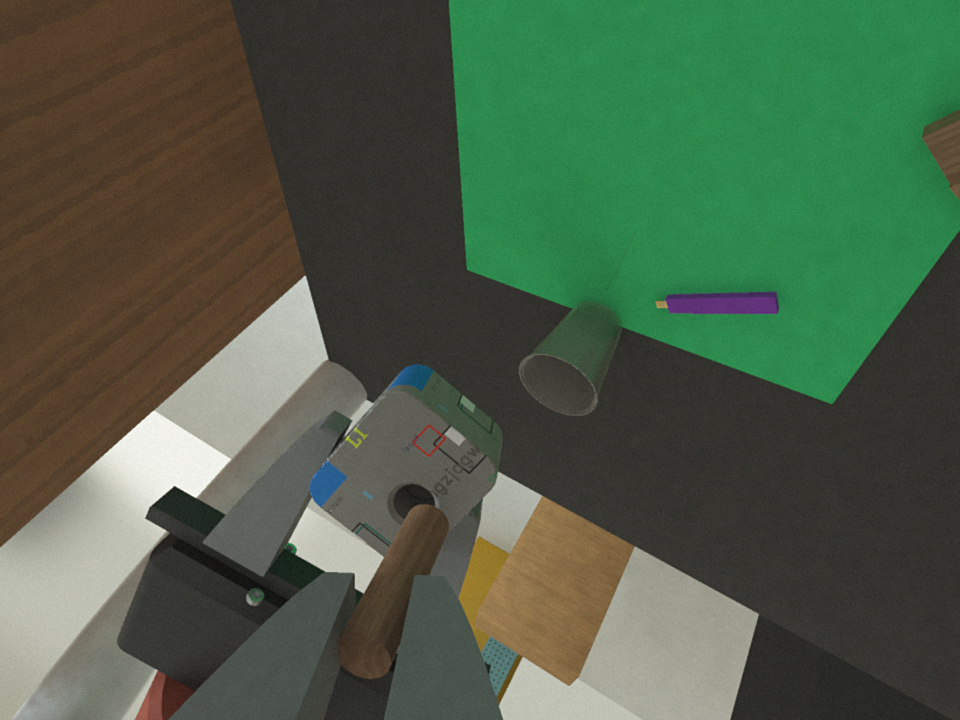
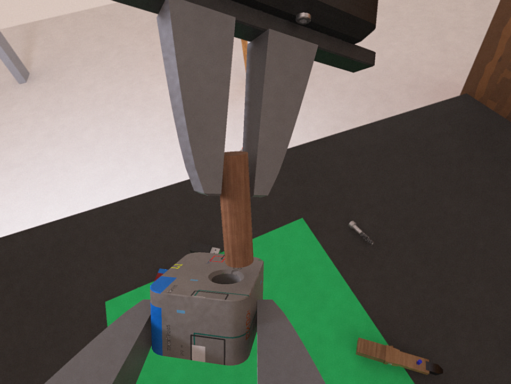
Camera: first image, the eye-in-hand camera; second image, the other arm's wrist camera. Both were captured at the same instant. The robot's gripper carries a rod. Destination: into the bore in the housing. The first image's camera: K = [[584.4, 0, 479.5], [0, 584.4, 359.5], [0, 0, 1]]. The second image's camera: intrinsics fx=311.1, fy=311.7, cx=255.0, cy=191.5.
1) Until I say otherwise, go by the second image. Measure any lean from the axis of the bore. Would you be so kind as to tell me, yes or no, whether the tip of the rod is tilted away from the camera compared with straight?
Yes
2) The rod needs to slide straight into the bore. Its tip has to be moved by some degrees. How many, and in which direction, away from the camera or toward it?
6 degrees, toward the camera.
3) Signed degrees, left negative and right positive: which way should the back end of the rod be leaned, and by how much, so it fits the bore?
+4°
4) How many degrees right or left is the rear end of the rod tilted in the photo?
4° left.
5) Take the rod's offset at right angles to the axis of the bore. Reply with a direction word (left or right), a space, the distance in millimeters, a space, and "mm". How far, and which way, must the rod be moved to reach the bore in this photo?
left 5 mm
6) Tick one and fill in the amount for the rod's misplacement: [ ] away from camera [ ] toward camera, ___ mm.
Away from camera, 1 mm
